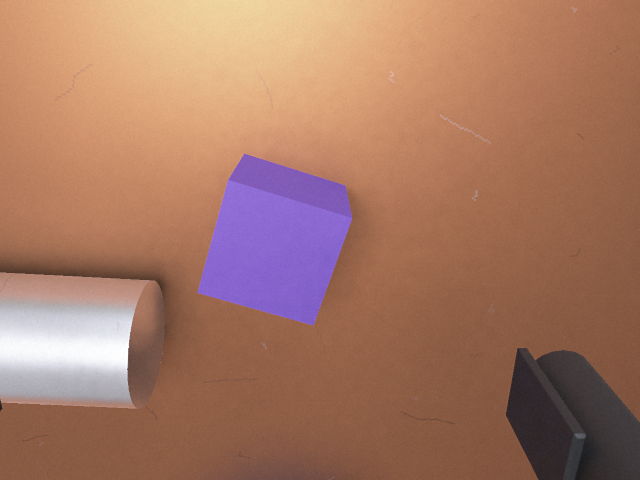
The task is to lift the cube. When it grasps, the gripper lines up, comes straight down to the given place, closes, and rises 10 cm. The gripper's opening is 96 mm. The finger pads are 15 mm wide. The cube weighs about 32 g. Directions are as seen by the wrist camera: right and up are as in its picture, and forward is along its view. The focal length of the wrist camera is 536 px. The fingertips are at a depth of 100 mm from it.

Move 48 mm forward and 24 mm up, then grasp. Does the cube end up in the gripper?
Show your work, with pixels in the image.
Open fingertips: (101, 244) and (448, 250)
Their height above the table: 25 mm
Way in: clear.
The fingers overlap it by 8 mm from their tips.
Width at the pads: 37 mm
Once gripped, the pads press on it about 10° from head-on.
Weight: about 32 g
Center of mass: (277, 235), 1 mm horizontally from the middle of where it's gripped
The pads can hold that.
Answer: Yes

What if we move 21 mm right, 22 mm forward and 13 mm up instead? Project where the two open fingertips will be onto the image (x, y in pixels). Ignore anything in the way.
(149, 291) and (569, 298)

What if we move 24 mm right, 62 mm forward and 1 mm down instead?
(198, 324) and (516, 329)
